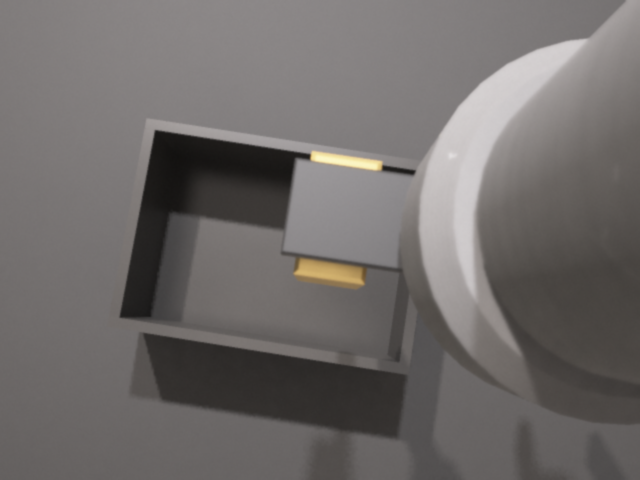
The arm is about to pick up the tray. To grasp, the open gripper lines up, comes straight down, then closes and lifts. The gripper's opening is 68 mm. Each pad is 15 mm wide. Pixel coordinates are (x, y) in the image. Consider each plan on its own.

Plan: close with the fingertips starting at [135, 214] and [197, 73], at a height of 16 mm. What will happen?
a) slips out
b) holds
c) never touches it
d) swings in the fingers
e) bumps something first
e

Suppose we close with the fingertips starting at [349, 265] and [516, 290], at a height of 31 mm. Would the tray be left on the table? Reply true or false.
false

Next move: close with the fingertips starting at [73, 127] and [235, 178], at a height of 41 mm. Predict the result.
It's held firmly, and lifts cleanly.
